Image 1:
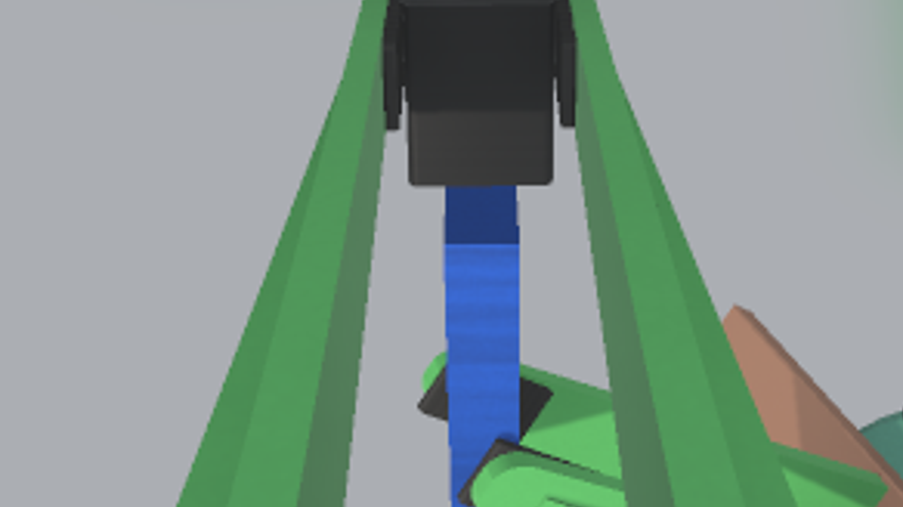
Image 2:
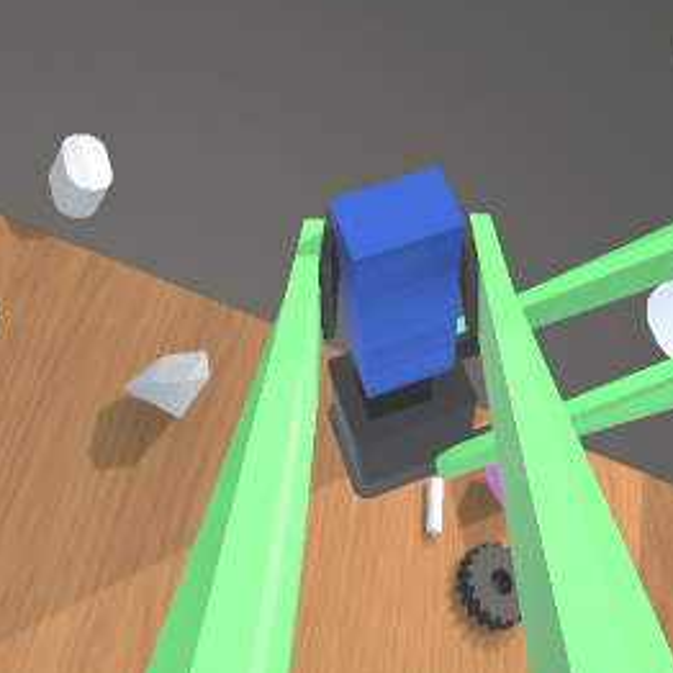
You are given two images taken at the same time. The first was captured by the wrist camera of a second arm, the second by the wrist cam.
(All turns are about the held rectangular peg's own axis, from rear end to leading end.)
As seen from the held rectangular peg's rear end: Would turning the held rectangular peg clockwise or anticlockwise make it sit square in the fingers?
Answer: clockwise

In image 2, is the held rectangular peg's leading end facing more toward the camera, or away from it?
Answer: away
